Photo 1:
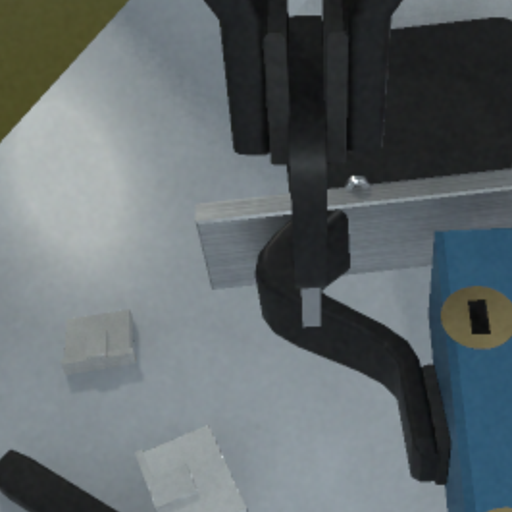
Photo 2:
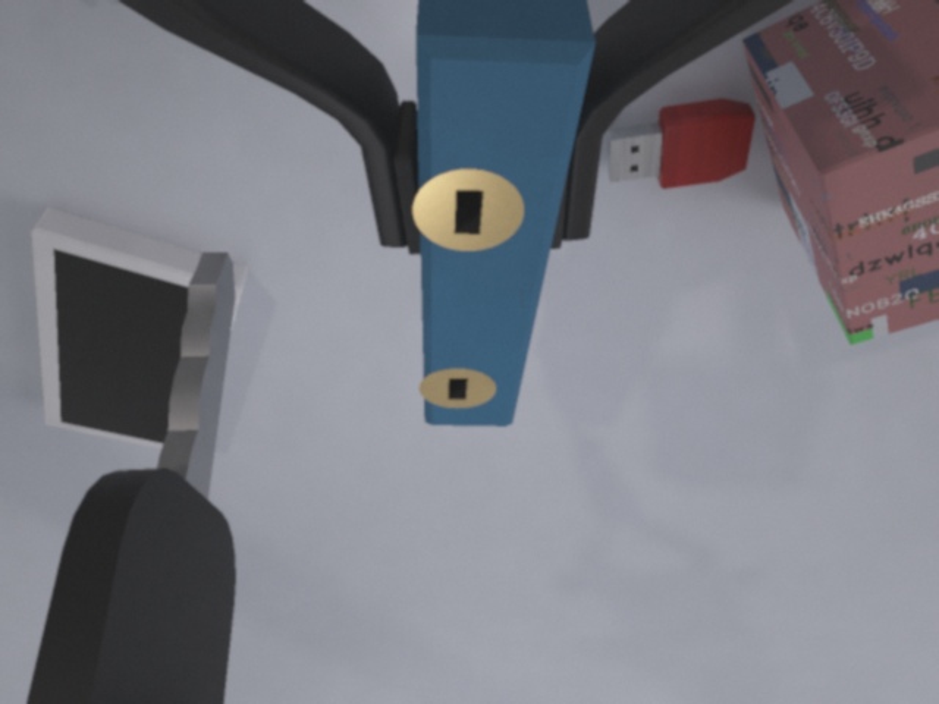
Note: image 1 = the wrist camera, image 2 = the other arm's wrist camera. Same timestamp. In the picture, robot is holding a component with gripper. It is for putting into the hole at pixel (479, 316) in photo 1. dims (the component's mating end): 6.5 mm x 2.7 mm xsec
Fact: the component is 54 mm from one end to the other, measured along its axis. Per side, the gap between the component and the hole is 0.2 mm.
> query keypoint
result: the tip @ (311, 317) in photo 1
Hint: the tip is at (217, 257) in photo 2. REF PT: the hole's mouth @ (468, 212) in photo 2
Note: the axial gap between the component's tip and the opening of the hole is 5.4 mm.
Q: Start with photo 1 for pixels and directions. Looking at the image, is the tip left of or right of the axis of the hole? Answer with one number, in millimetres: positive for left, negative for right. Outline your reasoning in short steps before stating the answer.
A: Tip at (311, 317), hole at (479, 316)
Gap along the axis ≈ 5.4 mm
Pushed straight in, it lands at (313, 336)
Its miss has a component of 164.9 px left
Scale that way ≈ 6.1 px/mm
Offset = 164.9 / 6.1 = 27.0 mm
So: 27.0
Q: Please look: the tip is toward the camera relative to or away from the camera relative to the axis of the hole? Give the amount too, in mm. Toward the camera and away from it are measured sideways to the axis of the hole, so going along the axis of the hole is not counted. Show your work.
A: Photo 1: tip at (311, 317), hole at (479, 316)
Photo 2: tip at (217, 257), hole at (468, 212)
Let g be the gap along the axis, d the offset away from photo 1's camera, and s the offset to the right in photo 1
s ≈ -27.0 mm
In photo 1 it looks -4.4 mm out along the axis: 0.57 g + 0.81 d + 0.14 s = -4.4
In photo 2 it looks 4.6 mm out along the axis: 0.7 g - 0.71 d + 0.09 s = 4.6
Solving: g = 5.4 mm, d = -4.6 mm
So: toward, 4.6 mm
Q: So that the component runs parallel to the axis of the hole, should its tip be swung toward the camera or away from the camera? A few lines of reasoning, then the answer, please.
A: If it were straight, the component would be seen about 34° from end-on
It's seen about 29° from end-on
Its back end leans 34 - 29 = 5° toward the camera, so its tip points away from the camera
So: toward
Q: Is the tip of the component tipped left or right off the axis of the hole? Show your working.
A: Tip at (311, 317)
50 mm back along its center line: (306, 97)
If it were straight, that would be at (281, 70)
The difference has a component of 28.6 px right
At about 8.9 px/mm, that's 28.6 / 8.9 = 3.2 mm
Its back end leans asin(3.2 / 50) = 4° that way, so its tip points left
So: left
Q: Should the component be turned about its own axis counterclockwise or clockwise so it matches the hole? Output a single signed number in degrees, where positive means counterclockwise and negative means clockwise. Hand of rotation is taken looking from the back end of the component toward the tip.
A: -1
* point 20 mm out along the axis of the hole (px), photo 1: (491, 240)
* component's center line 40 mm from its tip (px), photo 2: (154, 661)
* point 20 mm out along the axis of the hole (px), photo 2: (469, 362)
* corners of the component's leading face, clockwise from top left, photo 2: (202, 252), (227, 251), (232, 262), (207, 263)
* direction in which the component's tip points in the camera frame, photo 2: [-0.06, -0.88, 0.48]
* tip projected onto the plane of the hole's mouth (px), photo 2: (227, 222)
